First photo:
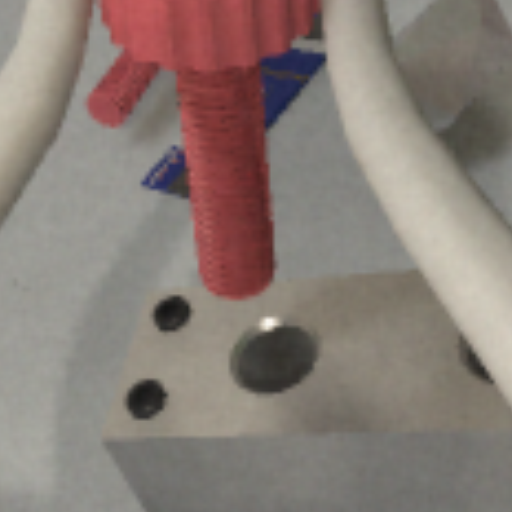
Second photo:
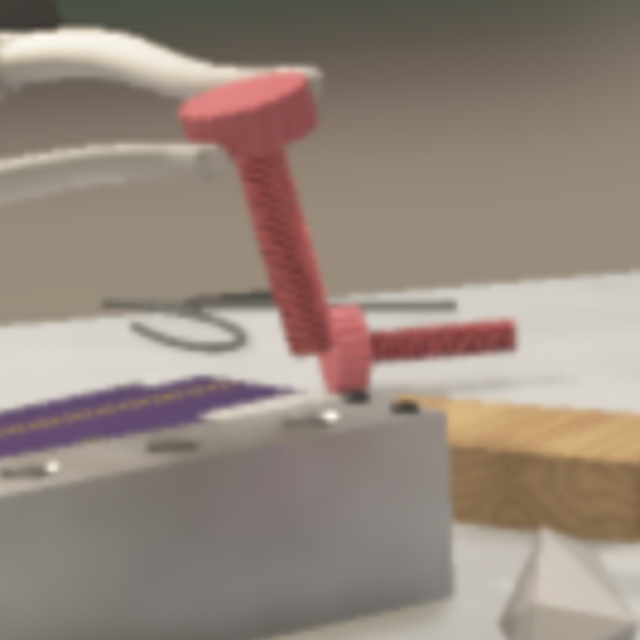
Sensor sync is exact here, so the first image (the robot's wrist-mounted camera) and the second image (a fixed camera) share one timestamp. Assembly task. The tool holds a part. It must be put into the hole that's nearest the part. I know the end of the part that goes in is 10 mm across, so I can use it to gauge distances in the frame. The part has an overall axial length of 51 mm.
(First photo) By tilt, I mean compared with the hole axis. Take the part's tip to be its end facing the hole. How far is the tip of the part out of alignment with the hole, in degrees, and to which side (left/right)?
14 degrees, left
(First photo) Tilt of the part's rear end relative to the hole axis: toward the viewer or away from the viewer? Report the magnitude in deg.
7° toward
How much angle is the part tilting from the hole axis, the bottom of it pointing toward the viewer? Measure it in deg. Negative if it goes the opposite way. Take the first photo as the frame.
-7
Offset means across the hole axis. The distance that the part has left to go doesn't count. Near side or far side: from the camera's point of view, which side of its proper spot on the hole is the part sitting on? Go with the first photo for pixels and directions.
Far side
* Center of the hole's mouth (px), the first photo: (274, 354)
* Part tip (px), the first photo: (237, 272)
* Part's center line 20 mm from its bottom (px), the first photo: (226, 157)
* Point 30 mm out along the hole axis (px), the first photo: (197, 192)
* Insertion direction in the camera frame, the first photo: [0.34, 0.80, 0.49]
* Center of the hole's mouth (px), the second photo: (308, 419)
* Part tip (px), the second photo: (313, 347)
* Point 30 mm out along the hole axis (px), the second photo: (301, 263)
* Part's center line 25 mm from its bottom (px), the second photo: (279, 225)
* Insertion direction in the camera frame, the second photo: [0.08, 0.98, 0.15]
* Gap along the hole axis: 14.0 mm
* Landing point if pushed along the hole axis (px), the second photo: (317, 420)
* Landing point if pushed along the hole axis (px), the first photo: (272, 343)
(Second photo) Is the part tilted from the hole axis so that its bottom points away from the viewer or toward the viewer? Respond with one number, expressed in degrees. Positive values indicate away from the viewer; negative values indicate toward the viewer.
10
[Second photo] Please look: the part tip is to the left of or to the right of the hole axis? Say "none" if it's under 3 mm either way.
none
